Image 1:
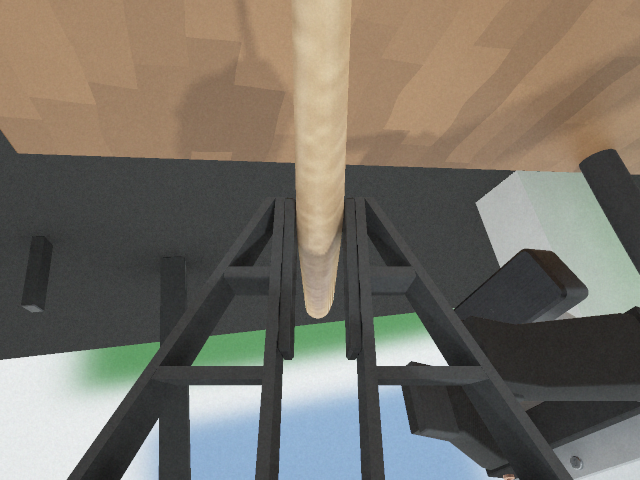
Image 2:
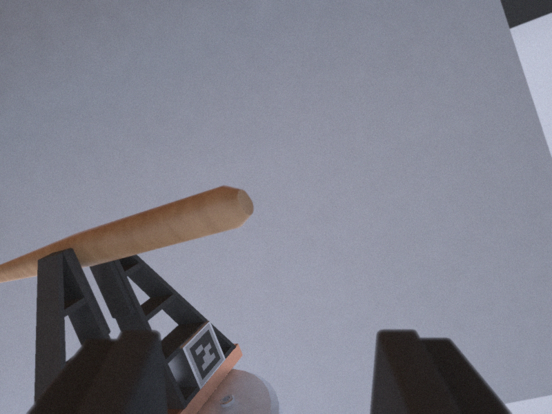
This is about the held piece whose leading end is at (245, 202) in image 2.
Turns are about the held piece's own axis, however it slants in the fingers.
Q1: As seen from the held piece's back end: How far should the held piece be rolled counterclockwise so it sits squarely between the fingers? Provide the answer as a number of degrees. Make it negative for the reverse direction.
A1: 24
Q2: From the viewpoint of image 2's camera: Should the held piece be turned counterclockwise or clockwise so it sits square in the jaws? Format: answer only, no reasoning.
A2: clockwise
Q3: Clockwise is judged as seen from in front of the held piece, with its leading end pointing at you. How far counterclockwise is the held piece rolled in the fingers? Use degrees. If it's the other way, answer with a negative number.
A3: 24
